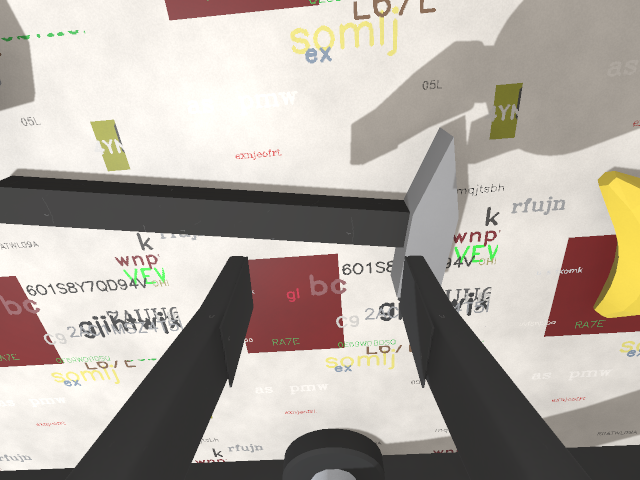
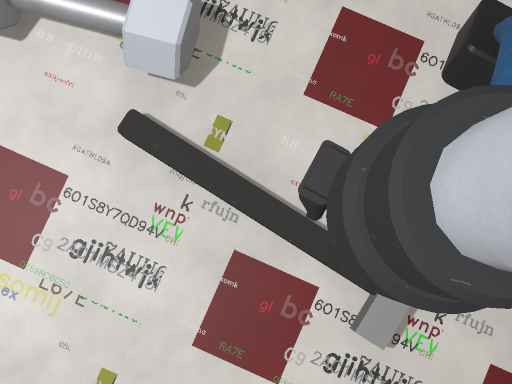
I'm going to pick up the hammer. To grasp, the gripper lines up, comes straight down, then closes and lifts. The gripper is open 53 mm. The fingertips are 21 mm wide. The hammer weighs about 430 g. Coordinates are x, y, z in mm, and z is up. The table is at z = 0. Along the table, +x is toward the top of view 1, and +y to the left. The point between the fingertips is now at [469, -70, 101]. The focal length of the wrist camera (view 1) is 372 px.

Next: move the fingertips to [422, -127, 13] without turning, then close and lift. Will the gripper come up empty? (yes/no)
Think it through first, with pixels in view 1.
Open fingertips: [375, 266] and [461, 266]
Their height above the table: 13 mm
Way in: clear.
The fingers overlap it by 12 mm from their tips.
Width at the pads: 25 mm
Once gripped, the pads press on it head-on.
Weight: about 430 g
Center of mass: [394, 229], 29 mm horizontally from the middle of where it's gripped
The pads can hold that.
Answer: no
